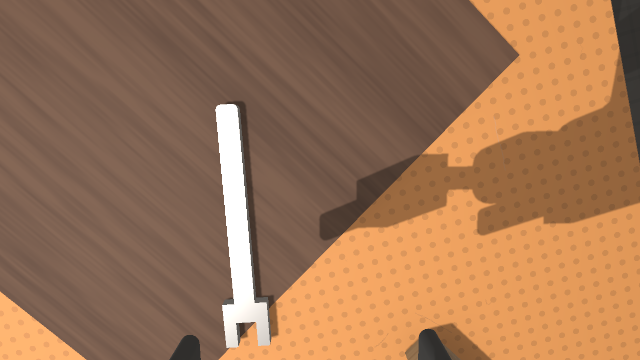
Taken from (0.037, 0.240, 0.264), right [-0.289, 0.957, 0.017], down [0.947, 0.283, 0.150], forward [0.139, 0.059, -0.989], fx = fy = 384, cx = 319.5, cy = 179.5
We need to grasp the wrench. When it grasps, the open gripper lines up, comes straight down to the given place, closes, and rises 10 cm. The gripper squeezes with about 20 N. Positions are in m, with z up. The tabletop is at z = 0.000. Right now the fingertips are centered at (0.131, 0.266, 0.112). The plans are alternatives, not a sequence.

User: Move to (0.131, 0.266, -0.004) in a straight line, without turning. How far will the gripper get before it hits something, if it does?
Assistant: About 0.104 m

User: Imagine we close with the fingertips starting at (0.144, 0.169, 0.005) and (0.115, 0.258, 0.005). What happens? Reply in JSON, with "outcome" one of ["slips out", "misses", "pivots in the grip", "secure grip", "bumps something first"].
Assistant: {"outcome": "secure grip"}

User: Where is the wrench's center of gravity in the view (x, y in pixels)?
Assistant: (239, 240)
